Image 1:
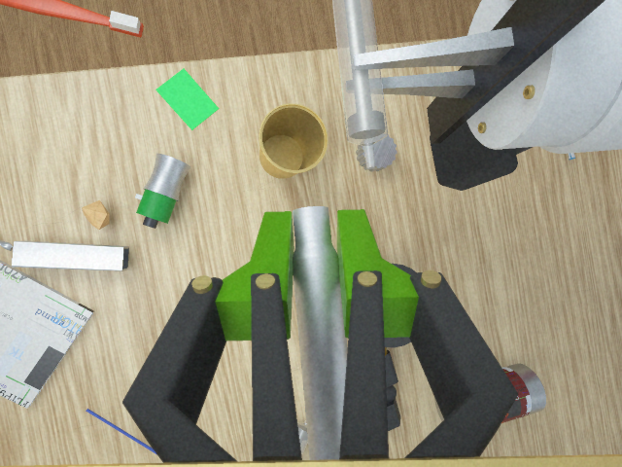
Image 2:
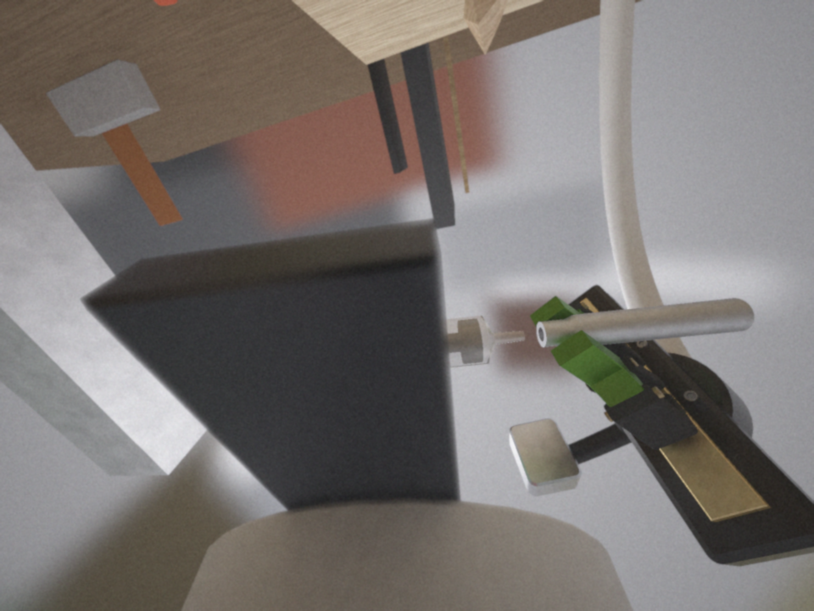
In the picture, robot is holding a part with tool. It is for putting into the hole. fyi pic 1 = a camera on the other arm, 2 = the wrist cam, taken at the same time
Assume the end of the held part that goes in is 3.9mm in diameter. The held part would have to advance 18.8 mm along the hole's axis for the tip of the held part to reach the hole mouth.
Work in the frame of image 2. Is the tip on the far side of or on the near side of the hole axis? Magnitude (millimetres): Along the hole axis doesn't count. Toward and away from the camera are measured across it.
near side, 38.1 mm
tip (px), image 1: (370, 168)
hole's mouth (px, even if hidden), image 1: (310, 209)
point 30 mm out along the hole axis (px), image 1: (301, 117)
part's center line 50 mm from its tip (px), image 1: (357, 47)
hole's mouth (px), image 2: (541, 334)
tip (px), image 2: (523, 335)
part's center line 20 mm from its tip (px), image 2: (461, 341)
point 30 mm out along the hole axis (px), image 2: (473, 341)
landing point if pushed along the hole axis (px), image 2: (583, 329)
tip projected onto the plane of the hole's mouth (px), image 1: (376, 215)
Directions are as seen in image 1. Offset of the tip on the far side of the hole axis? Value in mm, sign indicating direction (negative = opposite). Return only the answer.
31.0
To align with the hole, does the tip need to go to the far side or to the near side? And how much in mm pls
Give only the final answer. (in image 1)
near side, 31.0 mm
